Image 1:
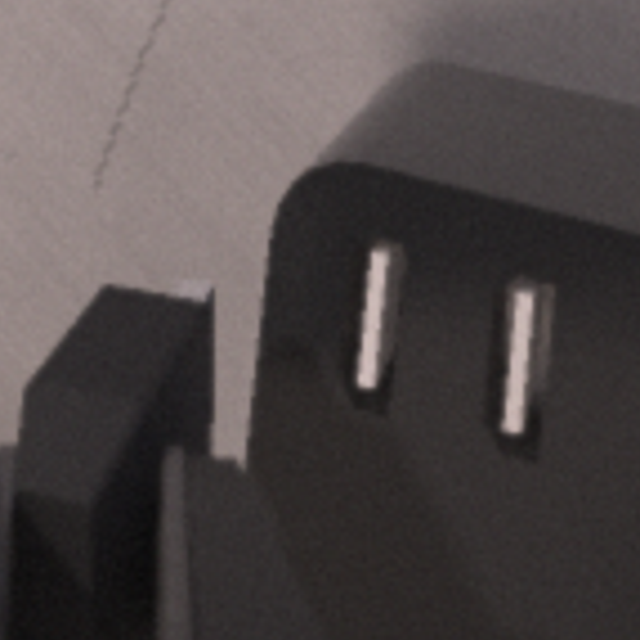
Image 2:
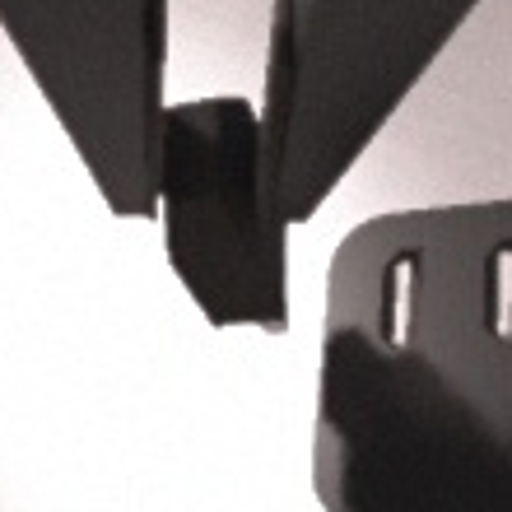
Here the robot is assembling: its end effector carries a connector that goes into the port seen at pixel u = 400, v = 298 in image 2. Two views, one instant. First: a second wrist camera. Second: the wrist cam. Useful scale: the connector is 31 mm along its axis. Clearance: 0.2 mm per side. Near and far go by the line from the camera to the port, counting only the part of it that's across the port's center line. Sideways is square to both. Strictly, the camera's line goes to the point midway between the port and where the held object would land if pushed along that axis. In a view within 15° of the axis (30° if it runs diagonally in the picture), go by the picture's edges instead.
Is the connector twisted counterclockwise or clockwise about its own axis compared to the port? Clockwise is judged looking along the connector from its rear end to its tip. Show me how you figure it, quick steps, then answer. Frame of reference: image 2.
Across its tip, its midline runs from (253, 289) to (289, 283)
Matched to the port, that would run from (253, 287) to (289, 284)
So it's rolled about 5° counterclockwise
Final answer: Counterclockwise

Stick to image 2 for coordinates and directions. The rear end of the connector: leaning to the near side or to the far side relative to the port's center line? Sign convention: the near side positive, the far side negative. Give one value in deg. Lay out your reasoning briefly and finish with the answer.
If it were straight, the connector would be seen about 38° from end-on
It's seen about 33° from end-on
Its rear end leans 38 - 33 = 5° to the near side, so its tip points to the far side
Final answer: 5

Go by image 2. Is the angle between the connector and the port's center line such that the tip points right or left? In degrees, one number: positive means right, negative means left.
0
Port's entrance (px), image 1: (370, 323)
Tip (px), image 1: (189, 362)
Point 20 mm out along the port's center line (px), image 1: (307, 425)
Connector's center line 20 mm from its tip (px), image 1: (106, 501)
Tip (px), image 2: (271, 286)
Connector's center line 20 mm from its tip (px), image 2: (220, 201)
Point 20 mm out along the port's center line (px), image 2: (353, 206)
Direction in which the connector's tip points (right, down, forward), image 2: [0.30, 0.49, 0.82]
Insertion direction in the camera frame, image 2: [0.34, 0.55, 0.76]
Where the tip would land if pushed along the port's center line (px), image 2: (297, 328)
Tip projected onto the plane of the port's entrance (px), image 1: (227, 317)
